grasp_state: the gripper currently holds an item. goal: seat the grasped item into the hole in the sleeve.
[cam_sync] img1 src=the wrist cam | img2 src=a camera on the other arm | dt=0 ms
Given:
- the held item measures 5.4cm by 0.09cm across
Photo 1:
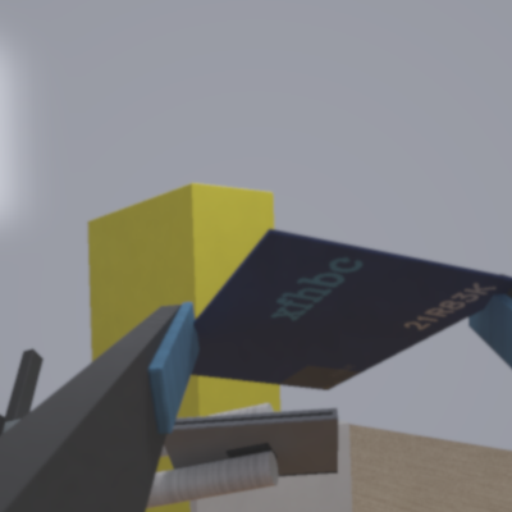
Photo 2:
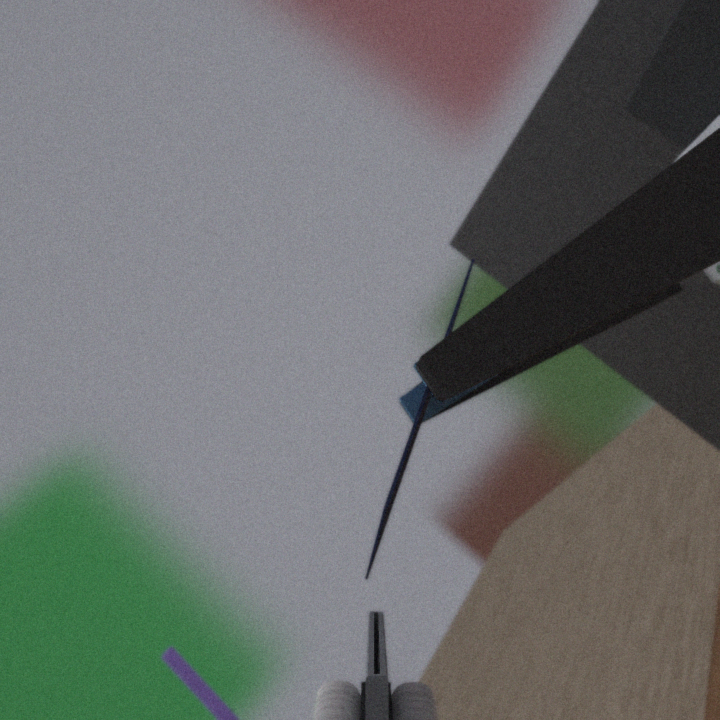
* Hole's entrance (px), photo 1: (247, 418)
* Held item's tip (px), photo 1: (245, 380)
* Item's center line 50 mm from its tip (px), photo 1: (320, 324)
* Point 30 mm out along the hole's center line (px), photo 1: (237, 363)
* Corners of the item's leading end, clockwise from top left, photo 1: (160, 368), (323, 387), (323, 390), (160, 372)
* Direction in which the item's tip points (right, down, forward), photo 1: [-0.36, 0.35, 0.87]
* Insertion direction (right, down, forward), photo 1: [0.09, 0.66, 0.75]
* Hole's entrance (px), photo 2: (376, 637)
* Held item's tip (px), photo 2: (374, 548)
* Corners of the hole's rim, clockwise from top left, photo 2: (373, 612), (378, 613), (380, 672), (373, 672)
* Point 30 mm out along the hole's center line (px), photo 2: (377, 510)
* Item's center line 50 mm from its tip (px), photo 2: (427, 397)
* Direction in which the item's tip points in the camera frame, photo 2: [-0.34, 0.73, -0.59]
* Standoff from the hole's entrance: 20.5 mm
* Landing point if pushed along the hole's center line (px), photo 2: (373, 635)
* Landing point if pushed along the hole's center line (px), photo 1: (252, 416)
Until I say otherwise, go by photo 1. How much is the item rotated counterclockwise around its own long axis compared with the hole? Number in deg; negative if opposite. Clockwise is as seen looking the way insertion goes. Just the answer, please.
1
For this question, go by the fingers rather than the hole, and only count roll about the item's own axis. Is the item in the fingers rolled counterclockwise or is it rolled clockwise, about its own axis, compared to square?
Clockwise
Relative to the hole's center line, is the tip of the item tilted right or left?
Left
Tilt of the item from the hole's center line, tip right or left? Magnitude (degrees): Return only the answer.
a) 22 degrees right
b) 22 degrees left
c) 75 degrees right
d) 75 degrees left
b
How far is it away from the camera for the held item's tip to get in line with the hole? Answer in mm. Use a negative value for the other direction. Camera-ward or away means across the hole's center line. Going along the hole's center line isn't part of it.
-0.5
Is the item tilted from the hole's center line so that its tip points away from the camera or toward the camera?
Away
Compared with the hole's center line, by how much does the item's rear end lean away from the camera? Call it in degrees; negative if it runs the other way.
-24
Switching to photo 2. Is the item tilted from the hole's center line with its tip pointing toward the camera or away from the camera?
Toward
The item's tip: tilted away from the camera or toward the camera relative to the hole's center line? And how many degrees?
Toward, 27 degrees
